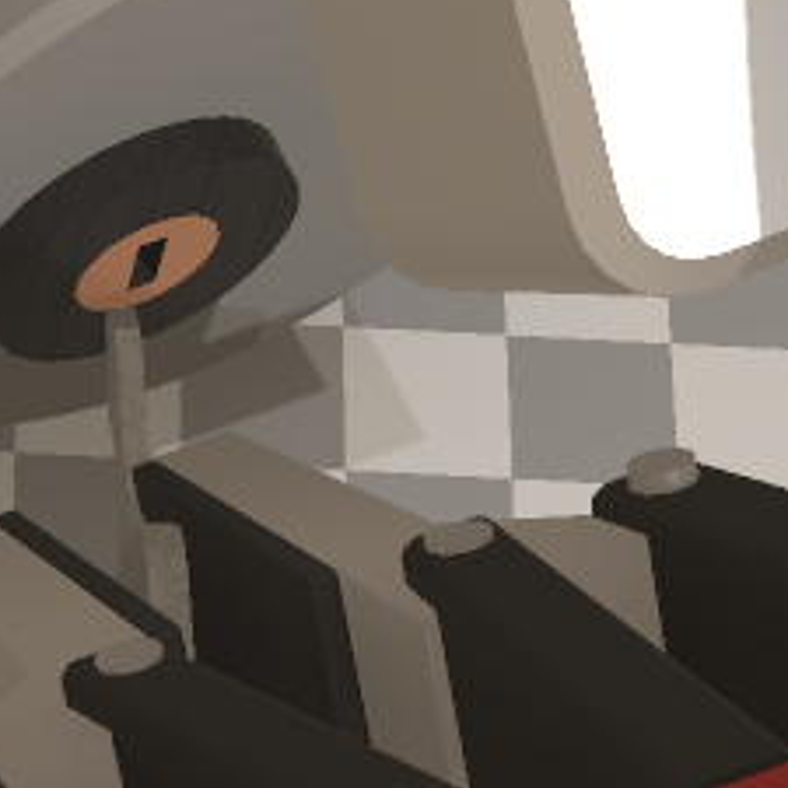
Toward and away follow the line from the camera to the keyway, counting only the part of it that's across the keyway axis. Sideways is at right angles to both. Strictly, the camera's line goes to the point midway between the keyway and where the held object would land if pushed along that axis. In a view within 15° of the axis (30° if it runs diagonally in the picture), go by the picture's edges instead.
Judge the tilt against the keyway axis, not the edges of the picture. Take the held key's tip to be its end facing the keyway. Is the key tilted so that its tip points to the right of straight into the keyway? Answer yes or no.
yes

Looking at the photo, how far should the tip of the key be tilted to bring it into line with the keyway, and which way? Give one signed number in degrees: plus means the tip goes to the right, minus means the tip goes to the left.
-20°

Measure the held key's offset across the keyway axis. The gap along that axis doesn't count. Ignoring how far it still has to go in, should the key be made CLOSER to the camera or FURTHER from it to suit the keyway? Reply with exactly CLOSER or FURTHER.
CLOSER

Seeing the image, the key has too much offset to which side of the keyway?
The left

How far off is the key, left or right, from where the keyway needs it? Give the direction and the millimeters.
3.7 mm left

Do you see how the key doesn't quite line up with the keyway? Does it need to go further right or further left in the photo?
It needs to go further right.
